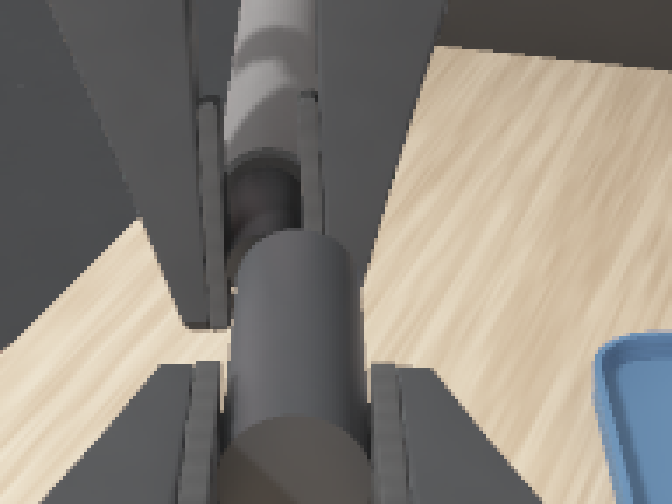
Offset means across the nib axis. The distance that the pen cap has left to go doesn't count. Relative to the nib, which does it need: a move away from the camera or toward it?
away

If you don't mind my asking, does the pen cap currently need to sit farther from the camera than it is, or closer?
farther

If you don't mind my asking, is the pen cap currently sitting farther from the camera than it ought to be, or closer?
closer

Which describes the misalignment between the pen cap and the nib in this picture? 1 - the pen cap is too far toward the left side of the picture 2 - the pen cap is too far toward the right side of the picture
2

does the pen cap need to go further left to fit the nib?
yes
